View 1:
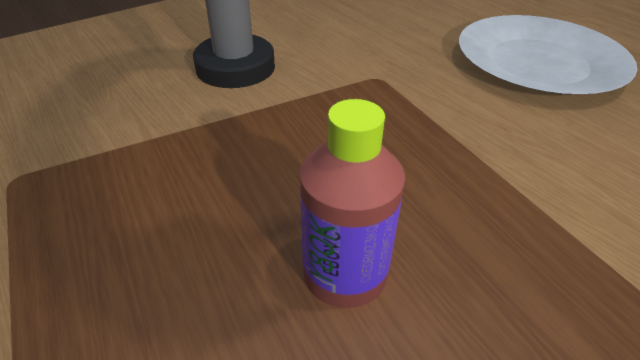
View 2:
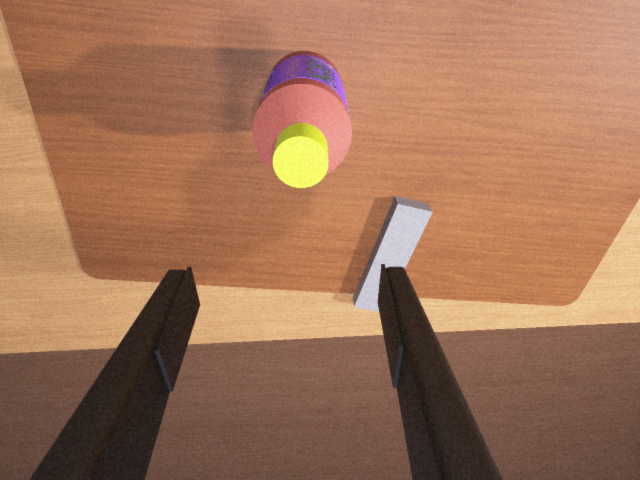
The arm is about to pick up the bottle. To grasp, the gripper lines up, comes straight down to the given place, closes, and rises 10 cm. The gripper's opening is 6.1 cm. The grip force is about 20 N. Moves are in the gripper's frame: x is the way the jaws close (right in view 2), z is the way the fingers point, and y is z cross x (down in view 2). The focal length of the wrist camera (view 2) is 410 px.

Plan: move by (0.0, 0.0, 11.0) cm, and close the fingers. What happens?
It's held firmly, and lifts cleanly.
